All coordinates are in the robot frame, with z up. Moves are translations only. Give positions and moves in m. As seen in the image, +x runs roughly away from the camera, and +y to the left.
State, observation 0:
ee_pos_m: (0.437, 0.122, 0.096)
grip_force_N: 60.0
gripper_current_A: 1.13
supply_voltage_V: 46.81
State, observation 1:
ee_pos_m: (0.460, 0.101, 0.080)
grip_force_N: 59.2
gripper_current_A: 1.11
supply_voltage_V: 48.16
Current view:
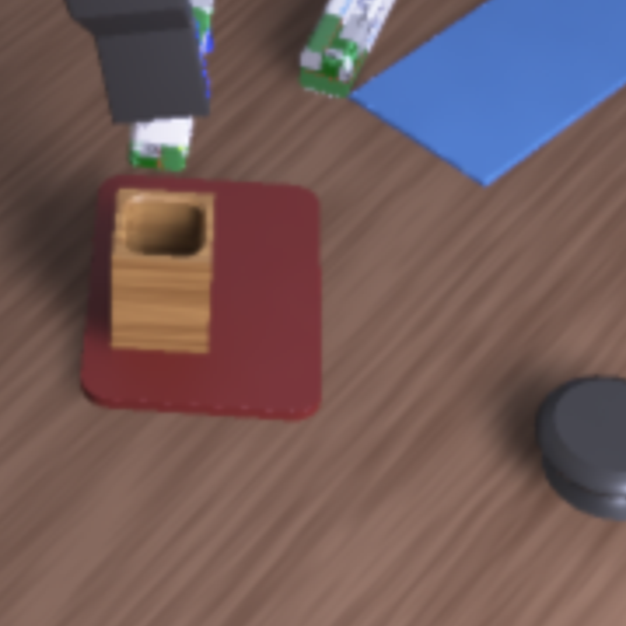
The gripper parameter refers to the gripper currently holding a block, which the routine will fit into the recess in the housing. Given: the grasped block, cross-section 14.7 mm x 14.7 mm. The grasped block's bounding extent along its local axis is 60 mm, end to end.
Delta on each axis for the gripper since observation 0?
(0.023, -0.021, -0.016)

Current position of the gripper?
(0.460, 0.101, 0.080)

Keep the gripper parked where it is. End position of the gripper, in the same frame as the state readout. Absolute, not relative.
(0.460, 0.101, 0.080)
